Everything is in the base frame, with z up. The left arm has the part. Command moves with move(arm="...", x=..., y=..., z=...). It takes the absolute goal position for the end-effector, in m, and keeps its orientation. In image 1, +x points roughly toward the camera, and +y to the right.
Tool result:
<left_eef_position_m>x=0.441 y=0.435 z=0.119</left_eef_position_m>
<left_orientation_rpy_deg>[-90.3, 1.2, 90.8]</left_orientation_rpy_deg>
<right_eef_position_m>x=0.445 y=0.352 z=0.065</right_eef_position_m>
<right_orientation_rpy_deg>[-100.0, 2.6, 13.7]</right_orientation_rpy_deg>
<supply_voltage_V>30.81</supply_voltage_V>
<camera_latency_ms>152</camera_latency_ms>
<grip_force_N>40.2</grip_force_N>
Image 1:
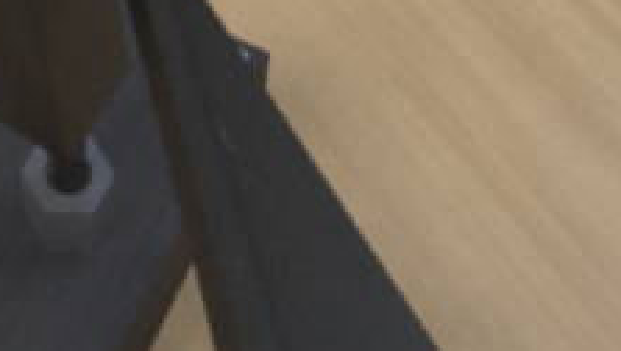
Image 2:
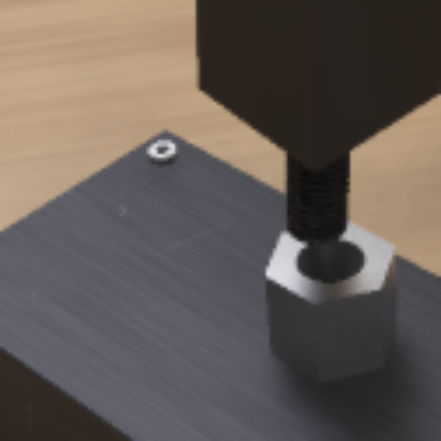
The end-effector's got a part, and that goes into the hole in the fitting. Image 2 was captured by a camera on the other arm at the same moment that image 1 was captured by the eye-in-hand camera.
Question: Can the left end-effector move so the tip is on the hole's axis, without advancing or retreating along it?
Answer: move(arm="left", x=0.443, y=0.435, z=0.119)
